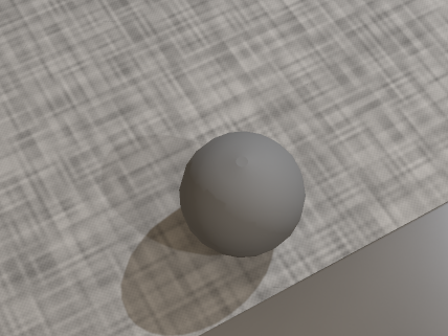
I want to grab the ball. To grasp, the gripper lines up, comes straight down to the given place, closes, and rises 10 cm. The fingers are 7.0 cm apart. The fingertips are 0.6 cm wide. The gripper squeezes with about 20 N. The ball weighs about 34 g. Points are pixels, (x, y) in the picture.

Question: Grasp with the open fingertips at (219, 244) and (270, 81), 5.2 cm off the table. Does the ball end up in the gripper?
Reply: No.
